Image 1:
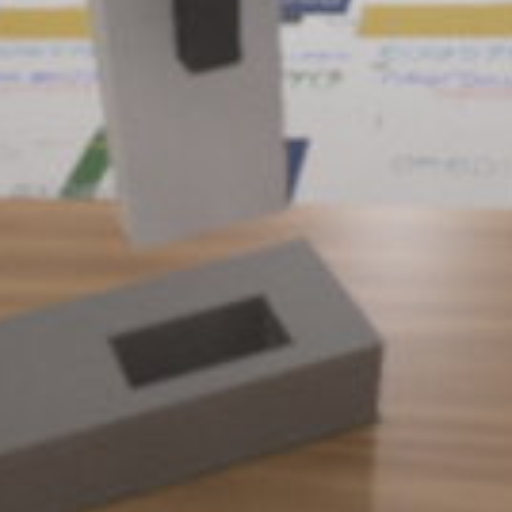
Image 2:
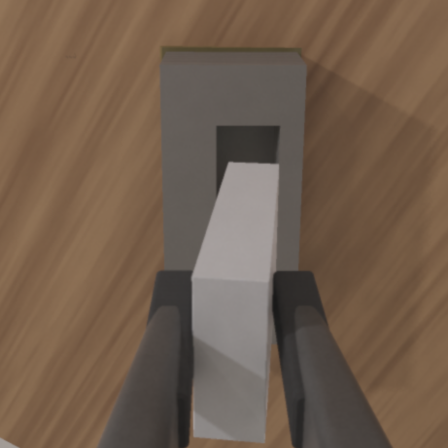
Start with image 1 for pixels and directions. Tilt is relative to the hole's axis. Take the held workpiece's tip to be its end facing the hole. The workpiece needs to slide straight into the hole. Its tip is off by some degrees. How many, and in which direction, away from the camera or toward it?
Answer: 6.4 degrees, toward the camera.
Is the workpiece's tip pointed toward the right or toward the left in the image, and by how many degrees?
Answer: Toward the right, 1.9°
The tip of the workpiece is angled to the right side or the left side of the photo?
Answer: It is angled to the right side.
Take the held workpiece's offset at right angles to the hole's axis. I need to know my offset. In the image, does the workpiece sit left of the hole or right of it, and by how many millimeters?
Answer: Right of it, 2.2 mm
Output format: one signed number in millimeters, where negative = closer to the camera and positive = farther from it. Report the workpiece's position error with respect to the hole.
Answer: 0.7
